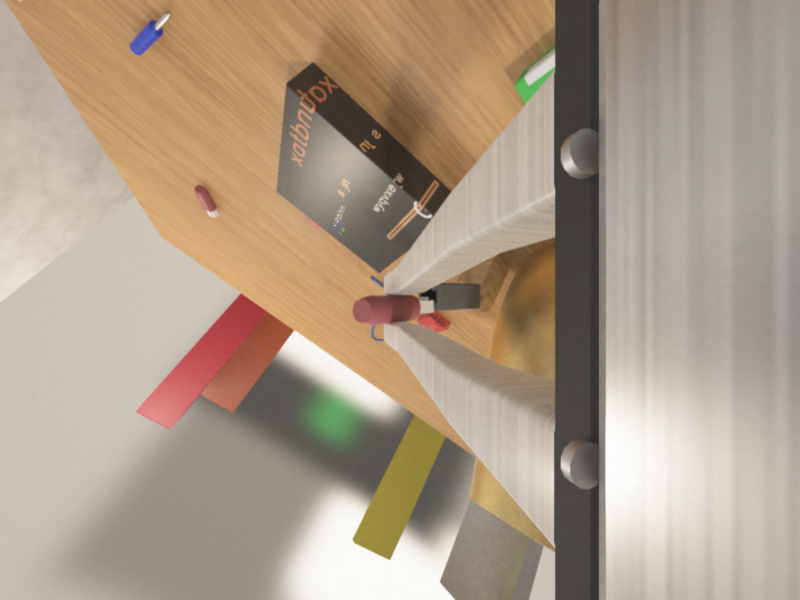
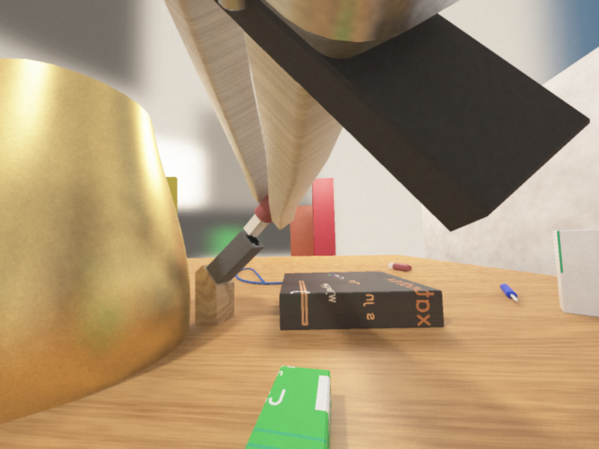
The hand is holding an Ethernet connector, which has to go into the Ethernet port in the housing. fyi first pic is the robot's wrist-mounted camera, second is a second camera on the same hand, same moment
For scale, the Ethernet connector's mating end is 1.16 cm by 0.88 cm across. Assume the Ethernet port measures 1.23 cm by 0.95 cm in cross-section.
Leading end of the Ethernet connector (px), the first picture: [425, 306]
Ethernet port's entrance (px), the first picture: [428, 296]
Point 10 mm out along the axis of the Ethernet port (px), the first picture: [415, 297]
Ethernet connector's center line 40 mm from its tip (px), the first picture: [376, 310]
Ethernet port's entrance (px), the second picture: [253, 239]
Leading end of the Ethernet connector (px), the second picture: [250, 231]
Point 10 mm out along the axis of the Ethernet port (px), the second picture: [262, 229]
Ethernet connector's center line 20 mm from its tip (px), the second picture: [267, 211]
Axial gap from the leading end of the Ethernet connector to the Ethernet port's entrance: 0.0024 m
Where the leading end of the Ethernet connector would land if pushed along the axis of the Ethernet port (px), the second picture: [248, 233]
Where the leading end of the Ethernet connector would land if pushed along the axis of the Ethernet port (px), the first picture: [428, 306]
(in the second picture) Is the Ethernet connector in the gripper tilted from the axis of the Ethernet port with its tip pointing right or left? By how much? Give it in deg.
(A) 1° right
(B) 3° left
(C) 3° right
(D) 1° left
C
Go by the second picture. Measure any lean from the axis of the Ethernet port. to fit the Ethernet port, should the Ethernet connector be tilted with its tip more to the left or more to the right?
left
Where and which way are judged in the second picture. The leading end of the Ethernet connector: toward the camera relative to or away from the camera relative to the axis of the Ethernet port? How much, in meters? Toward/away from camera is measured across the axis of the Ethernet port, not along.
Away, 0.0021 m
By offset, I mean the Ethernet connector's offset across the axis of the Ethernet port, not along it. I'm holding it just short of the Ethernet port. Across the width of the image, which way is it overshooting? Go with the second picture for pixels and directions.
To the left.
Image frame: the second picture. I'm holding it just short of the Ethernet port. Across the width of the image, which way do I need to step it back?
To the right.
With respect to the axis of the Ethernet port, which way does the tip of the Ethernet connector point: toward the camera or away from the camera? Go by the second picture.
Away
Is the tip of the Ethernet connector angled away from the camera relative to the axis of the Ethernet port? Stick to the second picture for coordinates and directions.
Yes
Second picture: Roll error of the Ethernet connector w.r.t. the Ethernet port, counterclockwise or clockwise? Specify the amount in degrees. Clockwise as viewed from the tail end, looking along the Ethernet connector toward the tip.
Counterclockwise, 2°
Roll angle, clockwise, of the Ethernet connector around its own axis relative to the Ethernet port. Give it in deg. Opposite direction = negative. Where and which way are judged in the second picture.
-2
